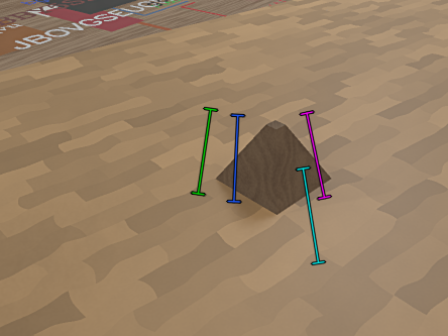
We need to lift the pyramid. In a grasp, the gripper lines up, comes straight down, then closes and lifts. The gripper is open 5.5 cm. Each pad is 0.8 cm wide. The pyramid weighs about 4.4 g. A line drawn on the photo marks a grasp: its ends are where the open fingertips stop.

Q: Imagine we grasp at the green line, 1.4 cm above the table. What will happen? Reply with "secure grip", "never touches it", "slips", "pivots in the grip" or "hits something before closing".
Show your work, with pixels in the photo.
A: Open fingertips: (210, 109) and (198, 193)
Way in: clear.
Between the pads: nothing. They close 1.0 cm to the side of it.
Answer: never touches it
